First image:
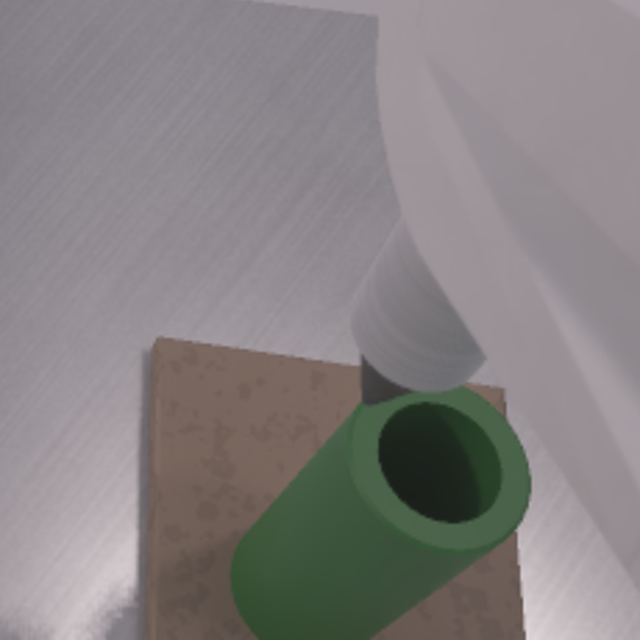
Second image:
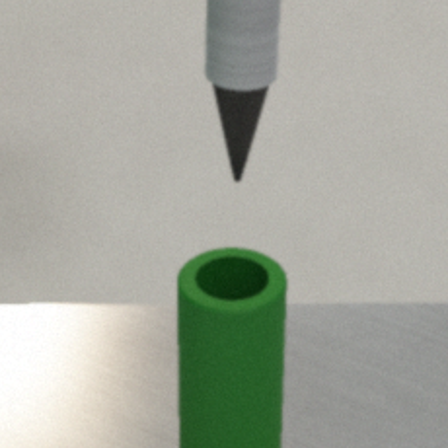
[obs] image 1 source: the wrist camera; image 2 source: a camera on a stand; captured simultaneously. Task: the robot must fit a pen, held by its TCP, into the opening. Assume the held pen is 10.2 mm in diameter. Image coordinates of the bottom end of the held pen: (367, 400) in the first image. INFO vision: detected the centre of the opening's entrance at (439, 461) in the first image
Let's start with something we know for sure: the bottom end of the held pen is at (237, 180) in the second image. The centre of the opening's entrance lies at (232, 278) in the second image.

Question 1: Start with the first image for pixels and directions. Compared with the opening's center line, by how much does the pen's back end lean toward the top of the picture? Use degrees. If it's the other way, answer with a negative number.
2
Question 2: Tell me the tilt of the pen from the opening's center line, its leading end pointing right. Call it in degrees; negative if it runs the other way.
2
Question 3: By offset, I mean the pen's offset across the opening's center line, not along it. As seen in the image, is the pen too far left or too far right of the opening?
Too far left
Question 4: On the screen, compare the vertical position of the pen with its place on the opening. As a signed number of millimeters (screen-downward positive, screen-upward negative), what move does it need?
+2.4 mm
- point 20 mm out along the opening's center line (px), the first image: (512, 394)
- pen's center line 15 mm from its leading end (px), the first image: (410, 339)
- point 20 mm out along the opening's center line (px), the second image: (233, 161)
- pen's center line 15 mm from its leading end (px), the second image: (240, 88)
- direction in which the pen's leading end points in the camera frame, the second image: [-0.05, 0.86, 0.51]
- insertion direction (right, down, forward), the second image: [-0.03, 0.84, 0.54]
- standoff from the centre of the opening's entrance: 11.0 mm
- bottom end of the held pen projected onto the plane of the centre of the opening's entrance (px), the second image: (236, 241)
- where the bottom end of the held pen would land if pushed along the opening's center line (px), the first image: (335, 436)
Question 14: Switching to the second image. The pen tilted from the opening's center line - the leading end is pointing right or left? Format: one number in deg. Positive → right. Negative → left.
-1
